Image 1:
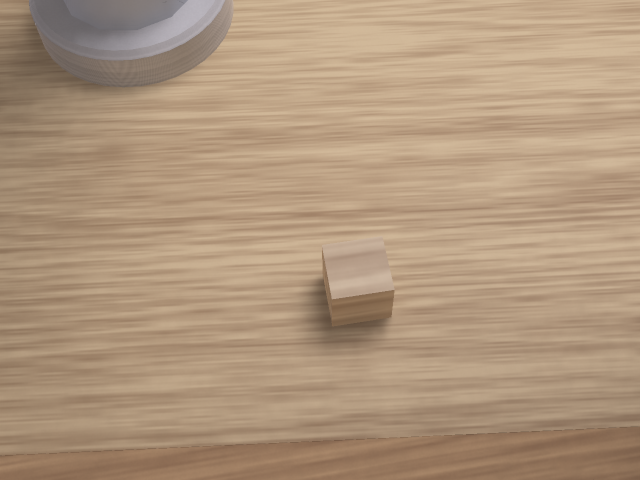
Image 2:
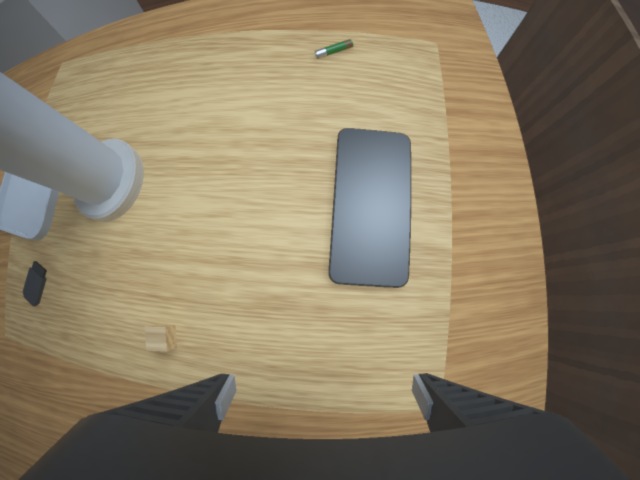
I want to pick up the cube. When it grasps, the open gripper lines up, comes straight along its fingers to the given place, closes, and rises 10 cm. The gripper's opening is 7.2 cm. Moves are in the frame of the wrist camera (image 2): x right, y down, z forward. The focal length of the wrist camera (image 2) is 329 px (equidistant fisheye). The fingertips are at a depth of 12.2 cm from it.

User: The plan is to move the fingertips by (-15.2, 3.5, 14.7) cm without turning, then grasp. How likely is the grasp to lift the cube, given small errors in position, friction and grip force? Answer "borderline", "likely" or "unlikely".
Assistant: likely
